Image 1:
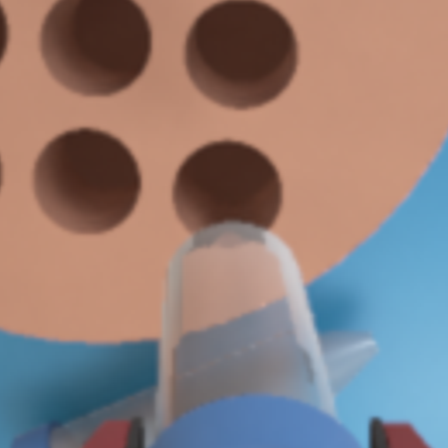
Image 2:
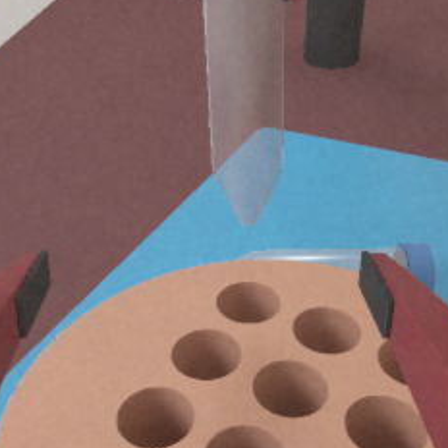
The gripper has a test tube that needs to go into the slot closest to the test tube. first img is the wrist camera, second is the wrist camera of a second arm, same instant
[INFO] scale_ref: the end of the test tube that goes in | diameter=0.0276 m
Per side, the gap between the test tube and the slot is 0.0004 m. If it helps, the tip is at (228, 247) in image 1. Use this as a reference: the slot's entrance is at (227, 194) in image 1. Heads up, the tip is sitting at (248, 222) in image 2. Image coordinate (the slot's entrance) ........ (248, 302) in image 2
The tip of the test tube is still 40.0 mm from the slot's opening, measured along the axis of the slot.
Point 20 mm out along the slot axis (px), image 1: (225, 214)
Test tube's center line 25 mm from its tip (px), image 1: (232, 288)
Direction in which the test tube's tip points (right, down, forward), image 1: [-0.04, -0.44, 0.90]
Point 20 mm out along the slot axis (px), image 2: (248, 265)
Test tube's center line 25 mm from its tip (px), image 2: (247, 165)
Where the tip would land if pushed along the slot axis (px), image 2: (247, 297)
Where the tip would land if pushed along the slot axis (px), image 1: (232, 203)
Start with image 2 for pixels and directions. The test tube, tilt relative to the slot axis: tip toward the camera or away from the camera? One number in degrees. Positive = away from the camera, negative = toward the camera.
-4
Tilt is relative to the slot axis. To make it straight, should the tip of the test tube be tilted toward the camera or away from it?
The tip should be tilted 4° away from the camera.
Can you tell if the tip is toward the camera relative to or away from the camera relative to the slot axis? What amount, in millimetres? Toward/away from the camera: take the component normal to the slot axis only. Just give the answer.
2.8 mm away
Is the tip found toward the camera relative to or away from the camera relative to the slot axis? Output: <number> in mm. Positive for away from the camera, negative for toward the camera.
2.8
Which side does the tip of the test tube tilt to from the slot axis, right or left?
Right
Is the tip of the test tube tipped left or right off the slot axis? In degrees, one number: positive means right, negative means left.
2
